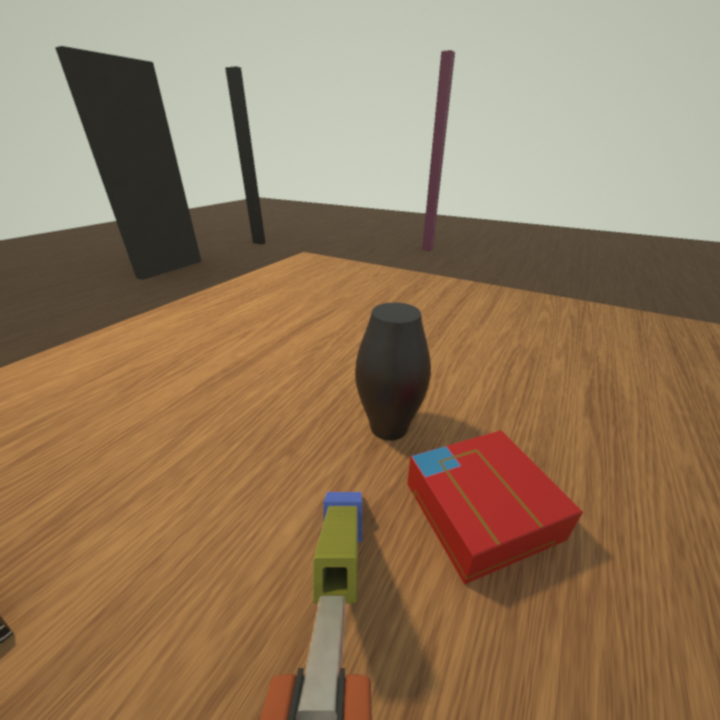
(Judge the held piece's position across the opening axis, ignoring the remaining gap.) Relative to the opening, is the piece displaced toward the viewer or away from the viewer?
Away from the viewer
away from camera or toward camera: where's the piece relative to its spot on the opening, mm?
away from camera, 3.6 mm
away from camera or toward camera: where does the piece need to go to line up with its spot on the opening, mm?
toward camera, 3.6 mm
